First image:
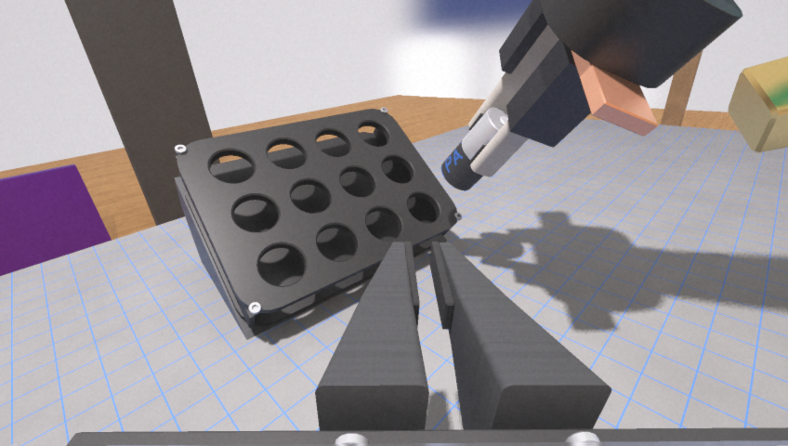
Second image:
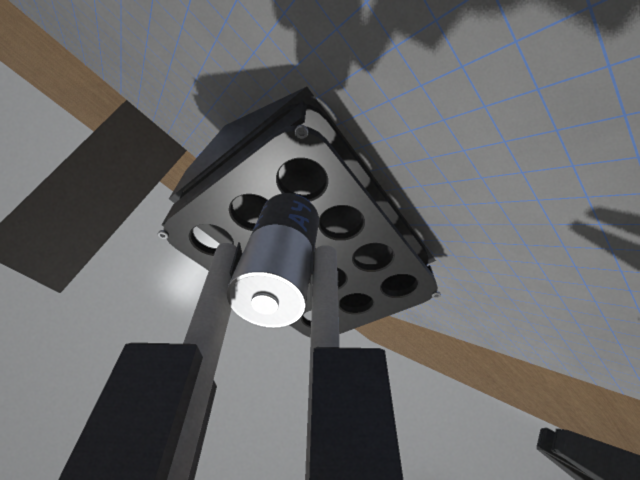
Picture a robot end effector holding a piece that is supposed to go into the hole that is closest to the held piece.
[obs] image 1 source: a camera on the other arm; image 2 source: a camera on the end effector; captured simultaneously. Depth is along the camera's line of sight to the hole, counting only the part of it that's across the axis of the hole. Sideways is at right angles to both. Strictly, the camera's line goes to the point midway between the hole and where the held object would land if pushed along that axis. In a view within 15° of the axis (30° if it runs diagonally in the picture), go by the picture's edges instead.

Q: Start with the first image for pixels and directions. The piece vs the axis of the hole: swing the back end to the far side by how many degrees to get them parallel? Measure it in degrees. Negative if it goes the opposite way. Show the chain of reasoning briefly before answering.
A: Tip at x=456, y=175
30 mm back along its center line: x=484, y=146
If it were straight, that would be at x=480, y=147
The difference has a component of 3.5 px to the far side
At about 0.98 px/mm, that's 3.5 / 0.98 = 3.6 mm
Its back end leans asin(3.6 / 30) = 7° that way, so its tip points to the near side
So: -7
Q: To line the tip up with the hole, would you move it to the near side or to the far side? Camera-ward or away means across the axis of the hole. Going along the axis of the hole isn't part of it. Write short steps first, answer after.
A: The first image: tip at x=456, y=175, hole at x=424, y=207
The second image: tip at x=290, y=218, hole at x=302, y=181
Let g be the gap along the axis, d the offset away from the first image's camera, and s the offset to the right in the first image
s ≈ 4.1 mm
In the first image it looks 30.6 mm out along the axis: 0.66 g + 0.75 d - 0.01 s = 30.6
In the second image it looks 16.9 mm out along the axis: 0.55 g - 0.33 d - 0.77 s = 16.9
Solving: g = 39.9 mm, d = 5.7 mm
So: Near side
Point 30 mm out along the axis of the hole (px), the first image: x=441, y=184
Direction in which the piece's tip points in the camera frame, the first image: [-0.45, 0.52, 0.73]
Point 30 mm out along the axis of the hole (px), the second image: x=298, y=215
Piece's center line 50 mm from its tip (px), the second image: x=265, y=302
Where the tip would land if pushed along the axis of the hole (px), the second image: x=296, y=171
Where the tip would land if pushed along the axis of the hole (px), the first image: x=431, y=206
